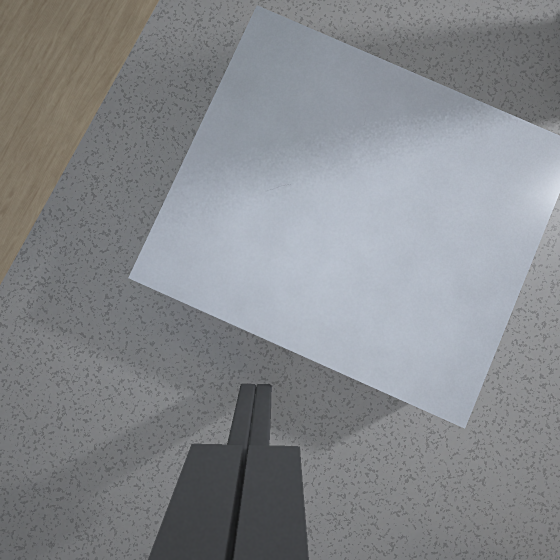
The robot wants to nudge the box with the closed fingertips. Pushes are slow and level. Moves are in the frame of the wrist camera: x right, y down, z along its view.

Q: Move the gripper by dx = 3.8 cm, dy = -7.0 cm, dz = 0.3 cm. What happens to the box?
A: It slides along with almost no turn.
